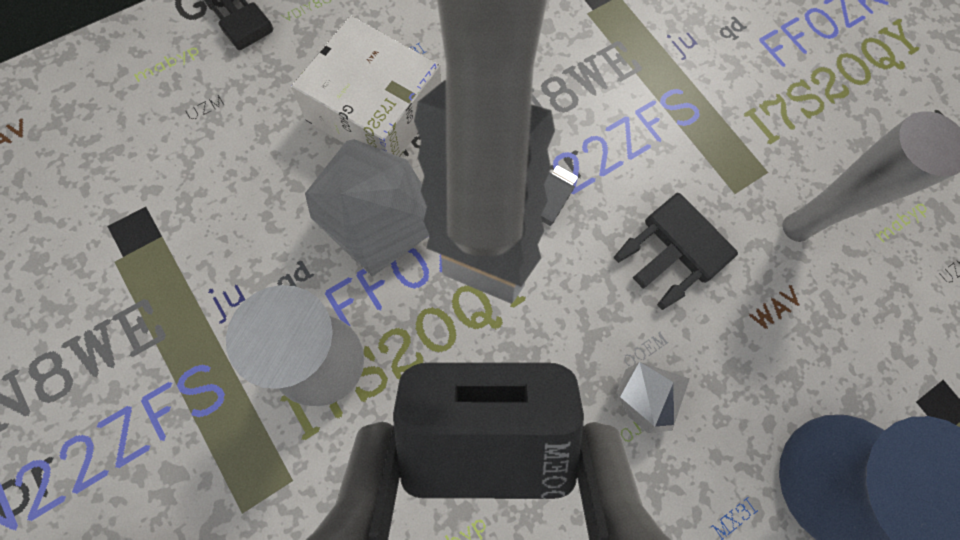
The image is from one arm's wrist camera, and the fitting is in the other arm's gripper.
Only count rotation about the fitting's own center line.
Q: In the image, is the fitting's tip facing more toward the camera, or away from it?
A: away
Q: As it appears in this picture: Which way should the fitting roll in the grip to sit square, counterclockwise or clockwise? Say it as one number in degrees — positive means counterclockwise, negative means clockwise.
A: 29
